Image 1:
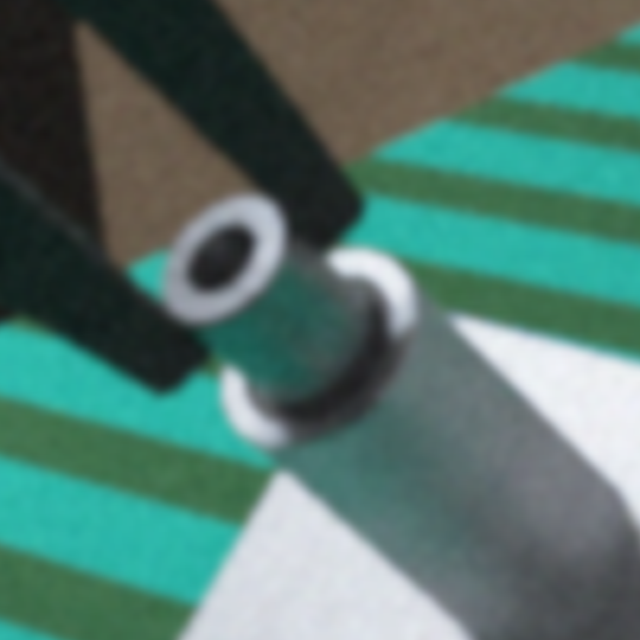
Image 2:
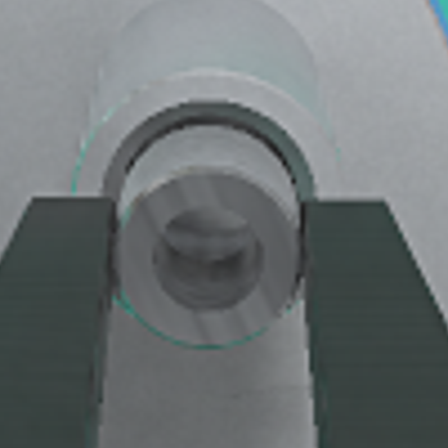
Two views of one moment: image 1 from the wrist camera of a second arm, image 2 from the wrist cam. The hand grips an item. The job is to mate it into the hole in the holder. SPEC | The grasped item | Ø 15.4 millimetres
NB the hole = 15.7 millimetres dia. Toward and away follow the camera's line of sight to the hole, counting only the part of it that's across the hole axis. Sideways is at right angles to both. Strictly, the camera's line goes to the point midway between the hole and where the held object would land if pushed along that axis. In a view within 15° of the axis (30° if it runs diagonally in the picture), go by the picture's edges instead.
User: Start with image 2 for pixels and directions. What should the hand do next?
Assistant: It's lined up and straight, so push it straight in.
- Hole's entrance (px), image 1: x=317, y=347
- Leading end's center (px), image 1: x=306, y=337
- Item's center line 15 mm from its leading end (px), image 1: x=226, y=262
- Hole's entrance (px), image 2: x=208, y=206
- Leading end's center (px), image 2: x=208, y=212
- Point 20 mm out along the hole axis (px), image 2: x=208, y=266
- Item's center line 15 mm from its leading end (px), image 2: x=208, y=257
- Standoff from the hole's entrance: 2.1 mm
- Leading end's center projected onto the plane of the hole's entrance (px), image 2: x=208, y=206
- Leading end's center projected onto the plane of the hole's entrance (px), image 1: x=317, y=348
